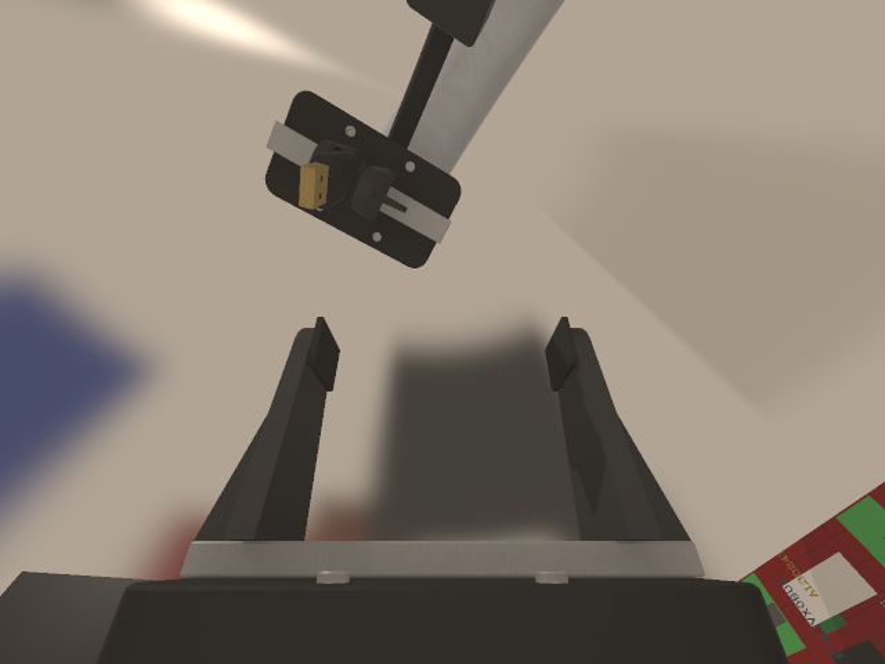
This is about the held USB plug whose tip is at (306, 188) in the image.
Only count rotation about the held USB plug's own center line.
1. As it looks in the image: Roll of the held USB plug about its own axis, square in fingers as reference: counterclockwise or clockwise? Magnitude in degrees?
14° counterclockwise
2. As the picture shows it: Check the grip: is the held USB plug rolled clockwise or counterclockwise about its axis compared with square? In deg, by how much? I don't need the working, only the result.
14° counterclockwise
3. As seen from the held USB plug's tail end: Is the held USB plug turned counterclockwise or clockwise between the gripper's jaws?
clockwise
